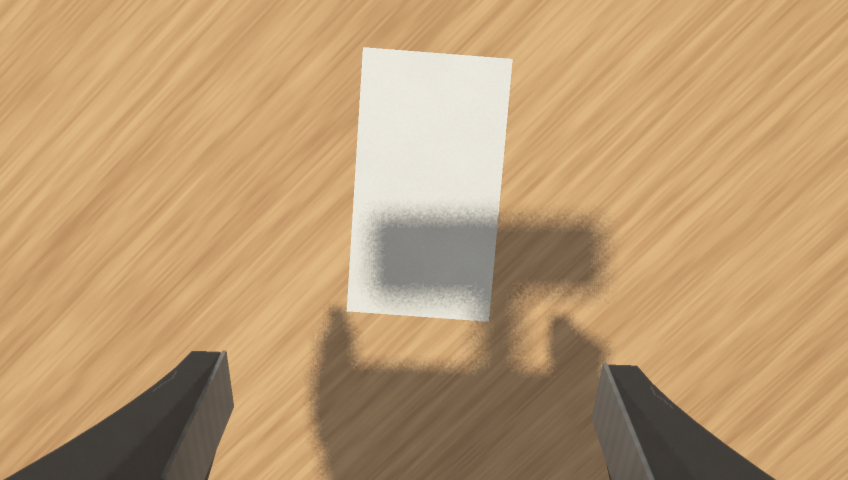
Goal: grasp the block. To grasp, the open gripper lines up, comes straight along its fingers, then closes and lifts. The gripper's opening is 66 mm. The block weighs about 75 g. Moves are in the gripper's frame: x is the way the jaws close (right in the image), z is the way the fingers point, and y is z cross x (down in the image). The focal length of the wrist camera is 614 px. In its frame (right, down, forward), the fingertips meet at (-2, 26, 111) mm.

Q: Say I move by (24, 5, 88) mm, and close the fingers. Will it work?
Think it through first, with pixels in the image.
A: Open fingertips: (391, 210) and (602, 218)
Their height above the table: 15 mm
Way in: a finger hits the block at (386, 248).
Answer: No
